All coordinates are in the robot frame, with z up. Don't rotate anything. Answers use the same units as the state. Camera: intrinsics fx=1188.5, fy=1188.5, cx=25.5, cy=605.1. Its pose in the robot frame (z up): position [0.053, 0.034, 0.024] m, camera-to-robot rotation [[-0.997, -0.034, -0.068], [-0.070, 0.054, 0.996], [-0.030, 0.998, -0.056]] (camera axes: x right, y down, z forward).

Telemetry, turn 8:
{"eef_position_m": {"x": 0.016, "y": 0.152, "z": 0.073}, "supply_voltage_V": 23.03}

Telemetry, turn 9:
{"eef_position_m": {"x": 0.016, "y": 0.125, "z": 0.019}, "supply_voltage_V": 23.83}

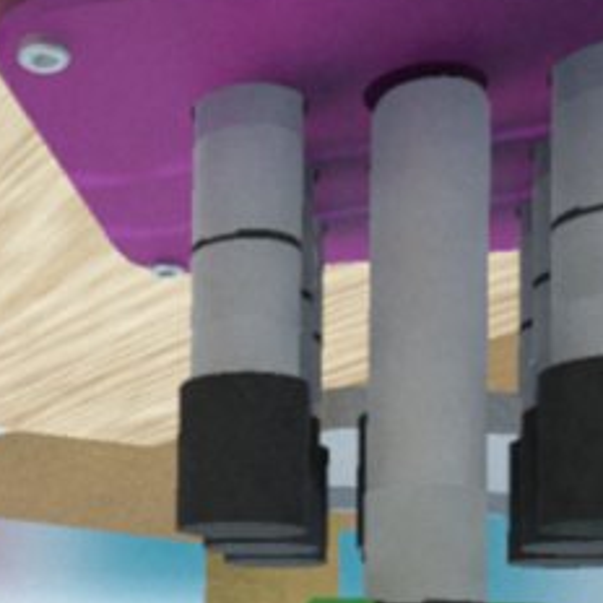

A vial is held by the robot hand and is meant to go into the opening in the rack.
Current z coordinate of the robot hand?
0.019

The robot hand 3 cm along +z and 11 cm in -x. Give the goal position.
{"x": -0.094, "y": 0.125, "z": 0.049}

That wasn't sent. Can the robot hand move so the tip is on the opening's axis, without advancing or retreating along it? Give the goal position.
{"x": 0.016, "y": 0.126, "z": 0.019}
